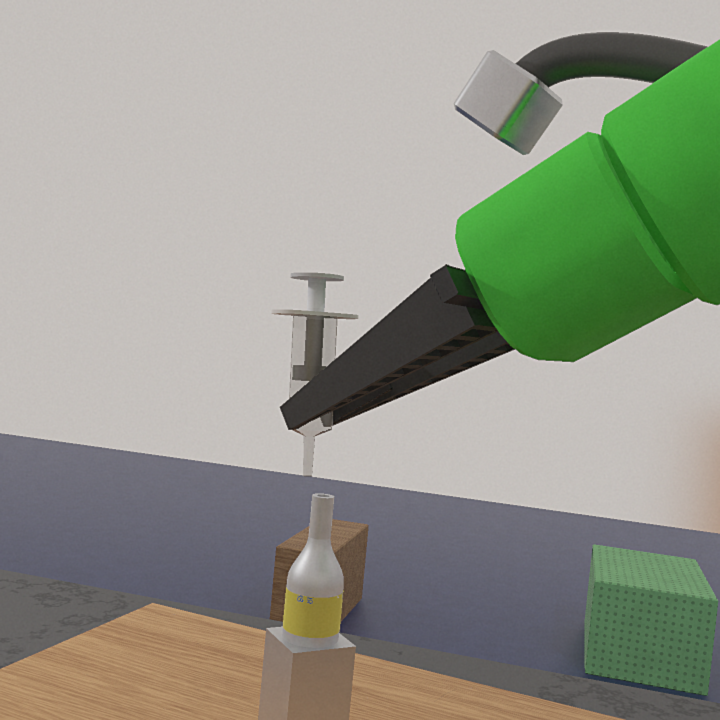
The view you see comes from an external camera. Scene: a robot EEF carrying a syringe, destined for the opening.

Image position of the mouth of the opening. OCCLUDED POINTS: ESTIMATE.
(323, 495)

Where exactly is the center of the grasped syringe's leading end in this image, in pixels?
(307, 475)

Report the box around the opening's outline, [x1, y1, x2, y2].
[316, 494, 329, 497]

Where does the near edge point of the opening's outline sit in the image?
(323, 497)

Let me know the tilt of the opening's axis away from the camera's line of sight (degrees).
79°

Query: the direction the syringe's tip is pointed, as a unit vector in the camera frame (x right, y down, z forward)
[-0.05, 1.00, 0.01]

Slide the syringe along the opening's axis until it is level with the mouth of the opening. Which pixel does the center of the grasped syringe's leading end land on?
(305, 497)

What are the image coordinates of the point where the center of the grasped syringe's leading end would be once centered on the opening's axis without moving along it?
(325, 474)

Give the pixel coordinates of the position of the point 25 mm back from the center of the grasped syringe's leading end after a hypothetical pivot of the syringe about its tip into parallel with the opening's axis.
(313, 414)

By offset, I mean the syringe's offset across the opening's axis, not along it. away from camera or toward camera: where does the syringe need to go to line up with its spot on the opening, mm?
away from camera, 6.6 mm

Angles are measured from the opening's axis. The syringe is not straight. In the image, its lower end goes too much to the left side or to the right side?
right

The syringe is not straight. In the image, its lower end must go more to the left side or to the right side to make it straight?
left

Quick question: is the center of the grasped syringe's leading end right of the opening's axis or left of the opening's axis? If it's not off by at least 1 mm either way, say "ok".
left

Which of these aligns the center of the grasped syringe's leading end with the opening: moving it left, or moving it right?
right
